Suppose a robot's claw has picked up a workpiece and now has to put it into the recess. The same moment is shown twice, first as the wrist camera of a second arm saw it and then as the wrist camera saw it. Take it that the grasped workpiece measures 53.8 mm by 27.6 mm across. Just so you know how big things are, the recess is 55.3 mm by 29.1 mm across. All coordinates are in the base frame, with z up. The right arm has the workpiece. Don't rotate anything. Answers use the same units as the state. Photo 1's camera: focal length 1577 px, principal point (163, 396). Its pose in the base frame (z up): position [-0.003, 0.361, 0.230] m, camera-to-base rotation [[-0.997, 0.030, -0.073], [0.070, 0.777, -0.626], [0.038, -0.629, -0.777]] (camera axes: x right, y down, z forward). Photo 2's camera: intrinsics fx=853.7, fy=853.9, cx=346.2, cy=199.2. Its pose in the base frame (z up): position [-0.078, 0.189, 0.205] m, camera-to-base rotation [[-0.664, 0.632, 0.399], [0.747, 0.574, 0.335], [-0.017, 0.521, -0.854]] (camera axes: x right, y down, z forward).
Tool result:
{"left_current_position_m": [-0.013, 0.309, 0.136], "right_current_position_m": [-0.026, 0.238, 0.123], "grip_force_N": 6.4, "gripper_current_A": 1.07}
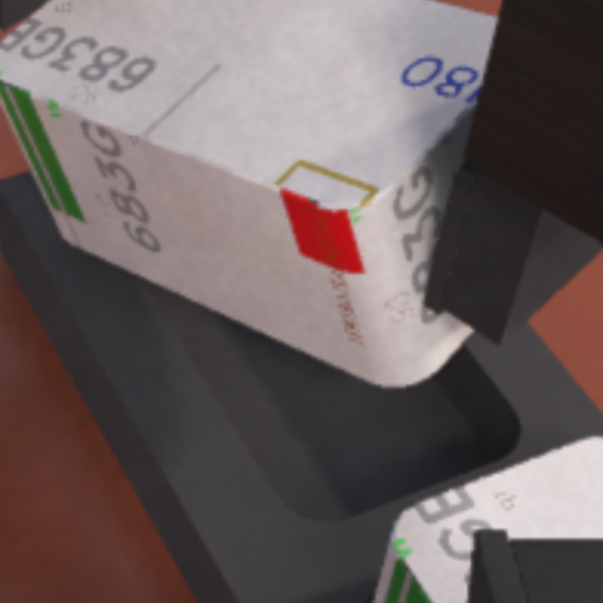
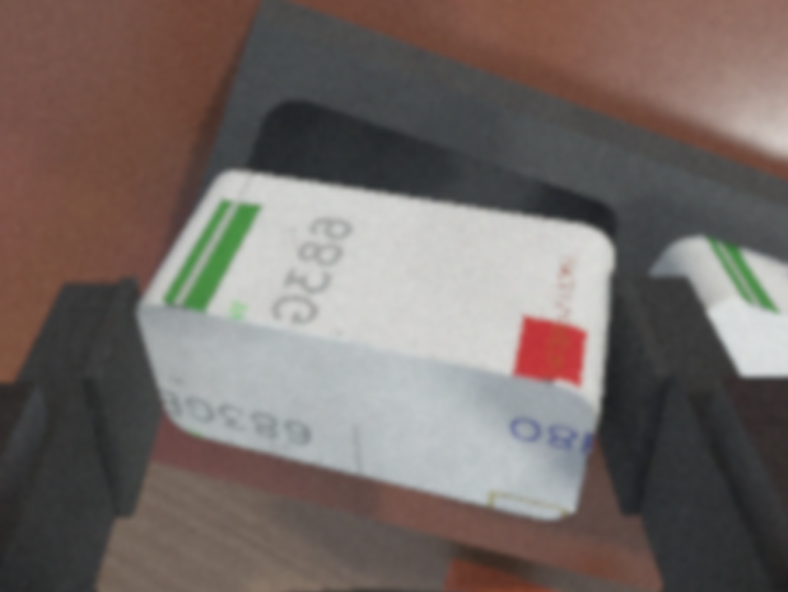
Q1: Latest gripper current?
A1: 1.07 A

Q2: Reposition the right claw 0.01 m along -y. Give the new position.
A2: [-0.026, 0.228, 0.123]
